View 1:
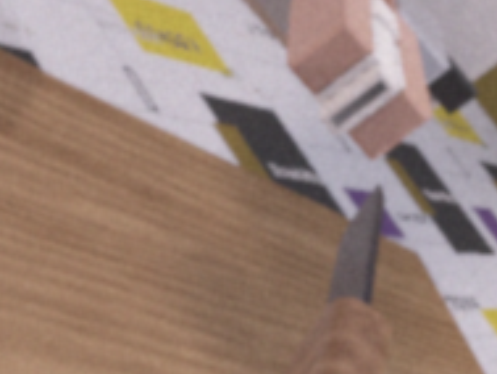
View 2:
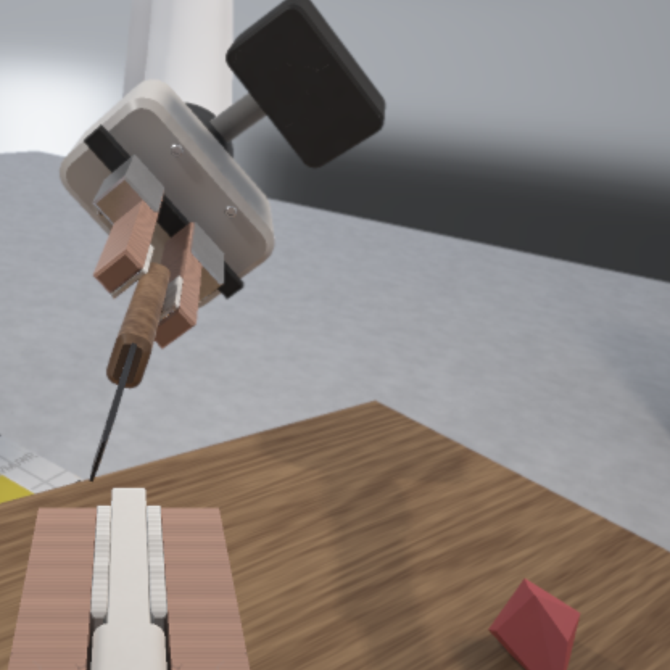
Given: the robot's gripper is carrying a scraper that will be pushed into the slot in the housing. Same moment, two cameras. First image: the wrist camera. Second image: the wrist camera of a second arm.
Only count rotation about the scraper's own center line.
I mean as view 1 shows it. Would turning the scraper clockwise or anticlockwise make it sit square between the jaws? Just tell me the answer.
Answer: Anticlockwise
